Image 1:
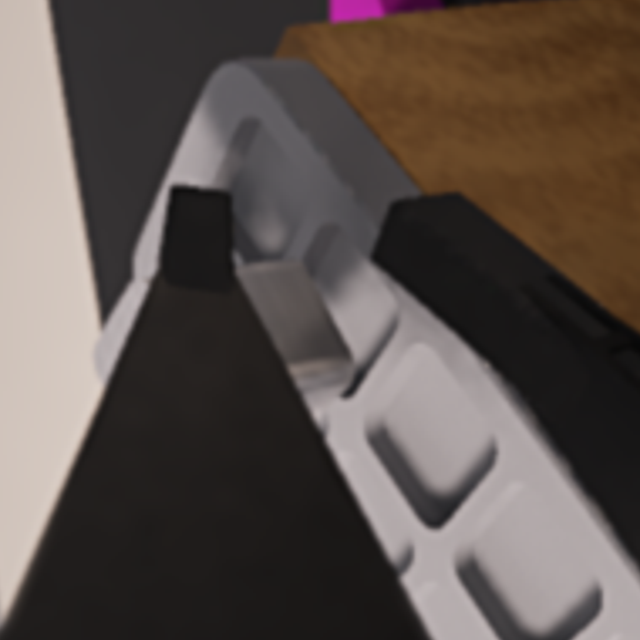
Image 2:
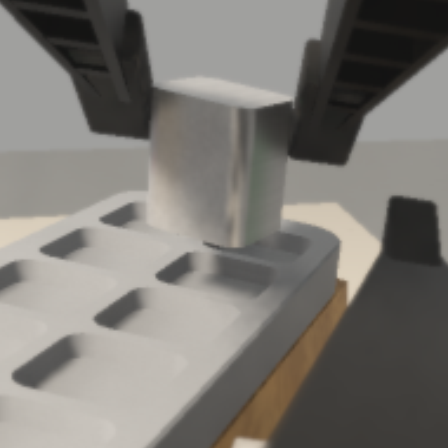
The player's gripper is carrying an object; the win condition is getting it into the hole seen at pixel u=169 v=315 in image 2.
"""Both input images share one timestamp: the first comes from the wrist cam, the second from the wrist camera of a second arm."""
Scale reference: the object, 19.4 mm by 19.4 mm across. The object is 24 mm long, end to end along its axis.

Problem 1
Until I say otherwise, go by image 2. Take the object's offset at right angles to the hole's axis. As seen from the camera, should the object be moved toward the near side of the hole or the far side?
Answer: near
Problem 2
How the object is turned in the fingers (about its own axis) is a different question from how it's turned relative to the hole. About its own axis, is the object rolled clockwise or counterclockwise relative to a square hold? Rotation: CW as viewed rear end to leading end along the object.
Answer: Clockwise
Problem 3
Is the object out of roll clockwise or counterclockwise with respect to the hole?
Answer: Clockwise
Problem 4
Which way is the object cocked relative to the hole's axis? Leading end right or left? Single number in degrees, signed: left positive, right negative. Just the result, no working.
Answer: 0
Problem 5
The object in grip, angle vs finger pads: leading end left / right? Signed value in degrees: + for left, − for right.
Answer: 0
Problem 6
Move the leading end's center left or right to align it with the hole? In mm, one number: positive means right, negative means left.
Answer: -7
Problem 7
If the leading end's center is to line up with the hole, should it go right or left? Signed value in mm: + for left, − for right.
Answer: 7
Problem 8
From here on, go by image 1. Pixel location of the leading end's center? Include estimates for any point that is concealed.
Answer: (293, 348)
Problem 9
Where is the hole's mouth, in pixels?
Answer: (426, 438)
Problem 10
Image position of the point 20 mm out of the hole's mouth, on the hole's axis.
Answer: (311, 470)
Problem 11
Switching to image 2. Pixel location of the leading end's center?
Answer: (215, 224)
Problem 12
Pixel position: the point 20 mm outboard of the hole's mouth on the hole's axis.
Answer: (174, 201)
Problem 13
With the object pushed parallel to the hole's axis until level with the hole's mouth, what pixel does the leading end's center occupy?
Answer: (211, 283)
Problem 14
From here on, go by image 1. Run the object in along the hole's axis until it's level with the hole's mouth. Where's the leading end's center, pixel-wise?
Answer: (357, 336)
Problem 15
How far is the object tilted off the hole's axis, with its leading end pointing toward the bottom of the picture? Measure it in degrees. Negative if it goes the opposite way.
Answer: 0
